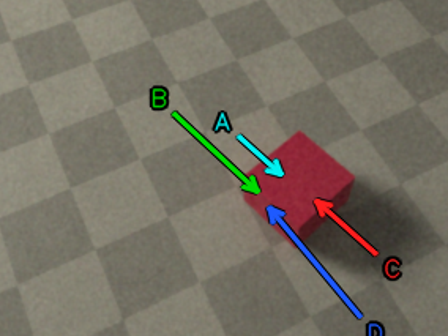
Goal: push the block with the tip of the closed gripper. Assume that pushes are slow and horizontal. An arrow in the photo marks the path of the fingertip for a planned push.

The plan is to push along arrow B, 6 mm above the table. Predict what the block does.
It slides, and turns counterclockwise by about 20° (seen from above).
